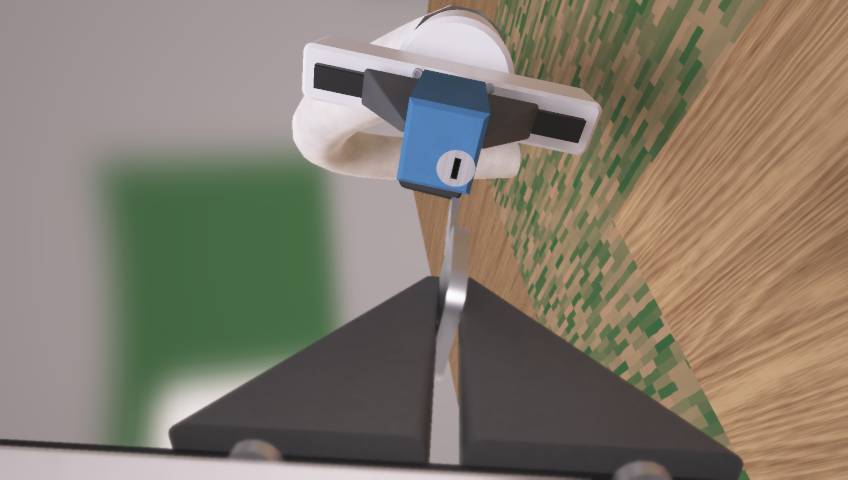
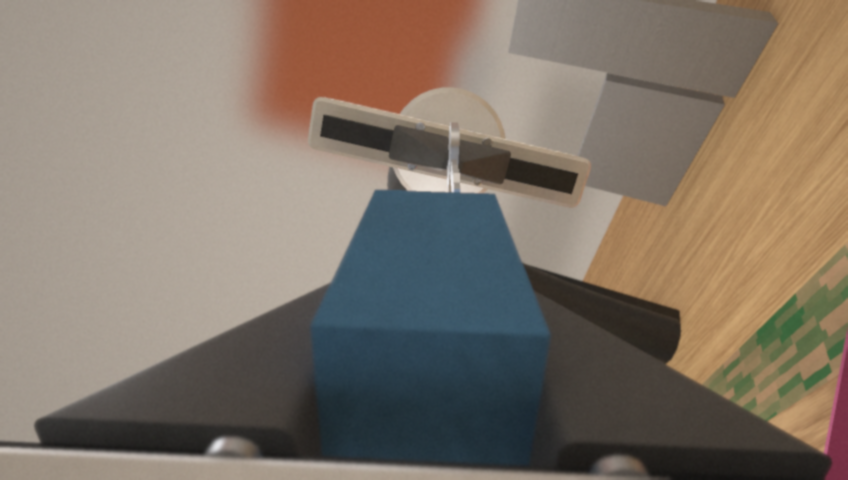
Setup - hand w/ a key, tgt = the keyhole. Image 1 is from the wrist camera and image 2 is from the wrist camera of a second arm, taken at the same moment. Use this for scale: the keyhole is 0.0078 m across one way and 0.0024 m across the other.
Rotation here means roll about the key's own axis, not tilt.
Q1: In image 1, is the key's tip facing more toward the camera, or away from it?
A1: away
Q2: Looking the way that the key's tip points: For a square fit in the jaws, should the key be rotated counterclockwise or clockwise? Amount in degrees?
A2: counterclockwise, 11°
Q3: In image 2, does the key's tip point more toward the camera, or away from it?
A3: toward
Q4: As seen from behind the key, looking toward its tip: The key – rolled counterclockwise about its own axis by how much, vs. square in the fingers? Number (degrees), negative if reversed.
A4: -11
